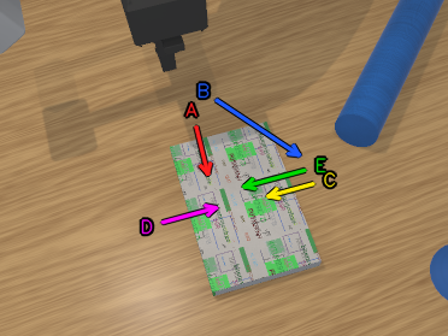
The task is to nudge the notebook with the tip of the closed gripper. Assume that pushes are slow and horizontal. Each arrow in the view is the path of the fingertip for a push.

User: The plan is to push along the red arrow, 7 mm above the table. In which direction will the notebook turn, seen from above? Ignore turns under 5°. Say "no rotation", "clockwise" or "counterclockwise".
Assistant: counterclockwise
